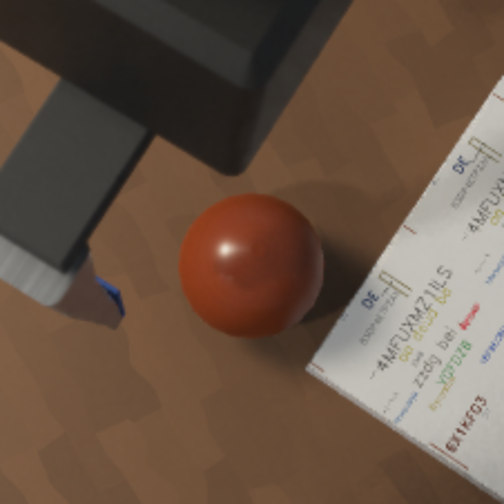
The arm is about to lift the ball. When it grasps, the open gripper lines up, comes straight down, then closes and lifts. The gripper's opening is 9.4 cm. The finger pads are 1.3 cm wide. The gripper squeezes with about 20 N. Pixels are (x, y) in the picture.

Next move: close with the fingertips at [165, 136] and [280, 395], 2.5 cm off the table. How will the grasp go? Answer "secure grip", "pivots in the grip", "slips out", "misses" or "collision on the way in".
secure grip
